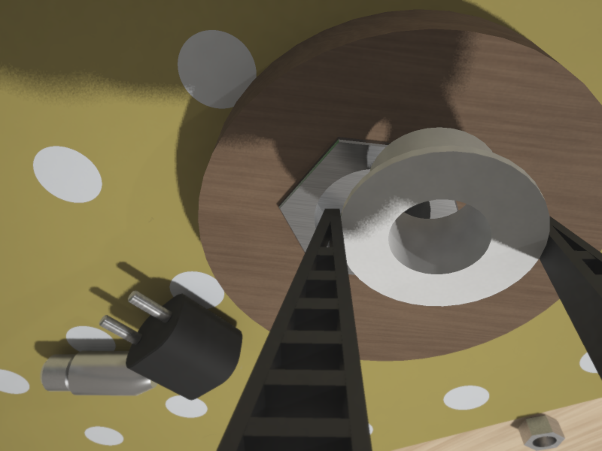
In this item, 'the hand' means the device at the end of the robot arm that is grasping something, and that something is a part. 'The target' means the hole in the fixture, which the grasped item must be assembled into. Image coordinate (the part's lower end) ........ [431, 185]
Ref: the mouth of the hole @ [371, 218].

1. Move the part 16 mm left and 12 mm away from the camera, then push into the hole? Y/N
No. Swing the part's back end 7 degrees right, pivoting on its leading end. Then make that move, and slide it straight in.
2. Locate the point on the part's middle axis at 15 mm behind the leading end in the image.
[436, 227]
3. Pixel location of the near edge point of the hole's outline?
[357, 171]
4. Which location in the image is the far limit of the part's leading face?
[440, 233]
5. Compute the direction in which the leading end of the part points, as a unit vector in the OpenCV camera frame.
[0.15, -0.63, 0.76]
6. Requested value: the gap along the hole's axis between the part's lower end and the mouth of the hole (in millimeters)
9 mm
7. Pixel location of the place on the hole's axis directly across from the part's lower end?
[375, 240]
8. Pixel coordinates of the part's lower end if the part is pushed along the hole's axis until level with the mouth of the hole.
[424, 164]
